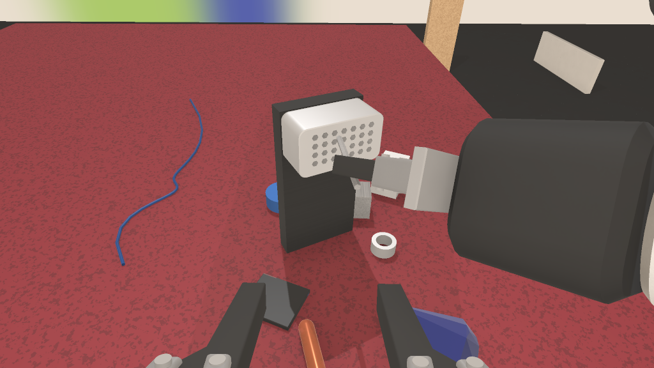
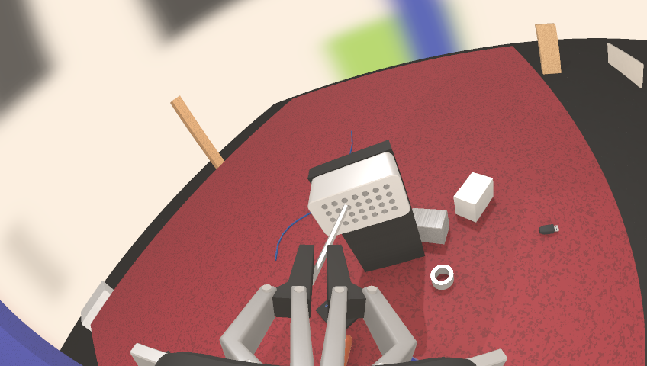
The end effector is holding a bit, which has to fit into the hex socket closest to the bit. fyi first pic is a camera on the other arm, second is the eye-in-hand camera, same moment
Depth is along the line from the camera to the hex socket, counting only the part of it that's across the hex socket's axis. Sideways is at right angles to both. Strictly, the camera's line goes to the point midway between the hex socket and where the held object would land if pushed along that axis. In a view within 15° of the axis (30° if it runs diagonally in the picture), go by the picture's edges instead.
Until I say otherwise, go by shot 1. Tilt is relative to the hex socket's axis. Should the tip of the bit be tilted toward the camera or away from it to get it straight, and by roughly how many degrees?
Toward the camera, 15°
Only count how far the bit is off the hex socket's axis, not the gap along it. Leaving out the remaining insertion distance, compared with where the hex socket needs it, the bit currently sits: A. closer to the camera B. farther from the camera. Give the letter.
B
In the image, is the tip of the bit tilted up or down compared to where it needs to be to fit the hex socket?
up
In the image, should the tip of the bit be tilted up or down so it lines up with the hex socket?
down
